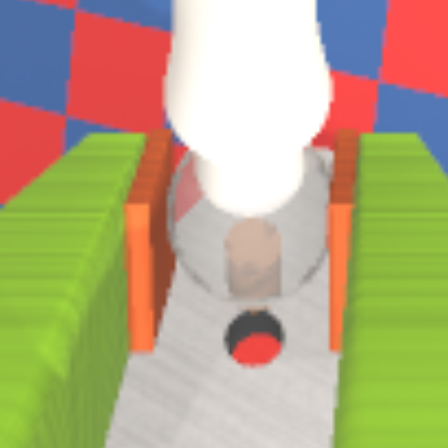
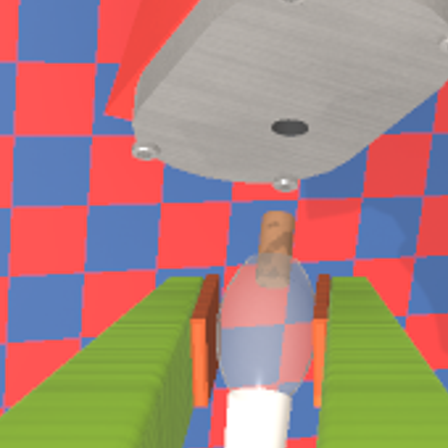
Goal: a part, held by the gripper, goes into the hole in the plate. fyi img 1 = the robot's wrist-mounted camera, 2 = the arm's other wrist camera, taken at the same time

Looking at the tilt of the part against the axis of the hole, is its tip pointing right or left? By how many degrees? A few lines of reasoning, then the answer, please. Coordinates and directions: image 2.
Tip at (278, 217)
30 mm back along its center line: (257, 421)
If it were straight, that would be at (271, 423)
The difference has a component of 13.3 px left
At about 7.47 px/mm, that's 13.3 / 7.47 = 1.8 mm
Its tail end leans asin(1.8 / 30) = 3° that way, so its tip points right
Answer: Right, 3°
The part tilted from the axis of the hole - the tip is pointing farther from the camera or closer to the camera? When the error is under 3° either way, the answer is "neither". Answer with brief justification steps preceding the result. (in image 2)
If it were straight, the part would be seen about 67° from end-on
It's seen about 65° from end-on
Its tail end leans 67 - 65 = 2° closer to the camera, so its tip points farther from the camera
Answer: neither
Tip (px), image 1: (254, 286)
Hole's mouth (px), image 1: (254, 337)
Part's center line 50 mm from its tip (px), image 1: (245, 28)
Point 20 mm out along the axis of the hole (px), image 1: (239, 255)
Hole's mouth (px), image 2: (289, 128)
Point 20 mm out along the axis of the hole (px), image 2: (285, 250)
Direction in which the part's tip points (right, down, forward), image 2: [0.06, -0.86, 0.50]
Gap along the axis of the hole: 15.3 mm
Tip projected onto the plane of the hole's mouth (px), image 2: (282, 125)
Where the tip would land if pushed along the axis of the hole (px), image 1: (265, 347)
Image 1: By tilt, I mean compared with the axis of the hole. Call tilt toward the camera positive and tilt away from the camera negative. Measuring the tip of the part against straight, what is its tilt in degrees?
-2°
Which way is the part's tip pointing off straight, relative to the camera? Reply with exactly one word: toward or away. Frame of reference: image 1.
away
